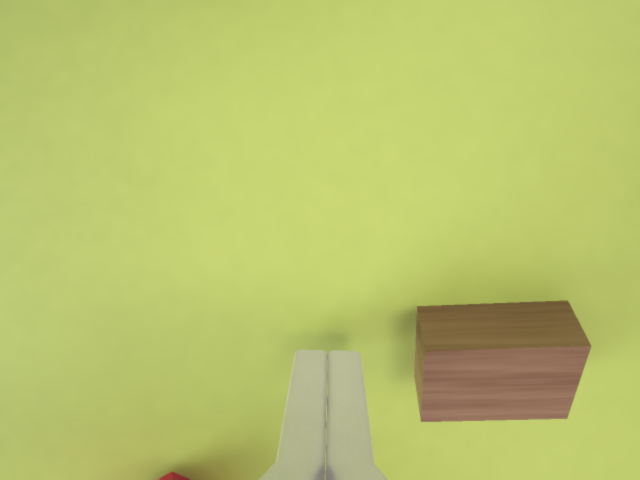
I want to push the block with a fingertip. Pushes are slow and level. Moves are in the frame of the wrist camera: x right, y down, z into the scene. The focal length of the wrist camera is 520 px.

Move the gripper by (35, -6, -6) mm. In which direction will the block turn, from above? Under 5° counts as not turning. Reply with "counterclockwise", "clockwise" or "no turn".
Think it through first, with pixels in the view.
The push goes from (327, 362) to (468, 342).
In the view, it goes mostly right.
The center of mass is at (492, 362).
The push's line passes above the center of mass.
Pushing right, above the center of mass, turns it clockwise.
Answer: clockwise
